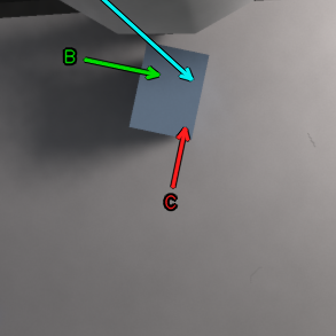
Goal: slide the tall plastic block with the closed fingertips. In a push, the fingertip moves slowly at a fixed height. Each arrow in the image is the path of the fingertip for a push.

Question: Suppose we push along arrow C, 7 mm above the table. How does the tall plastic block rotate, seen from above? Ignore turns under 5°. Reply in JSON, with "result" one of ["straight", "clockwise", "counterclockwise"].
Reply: {"result": "counterclockwise"}
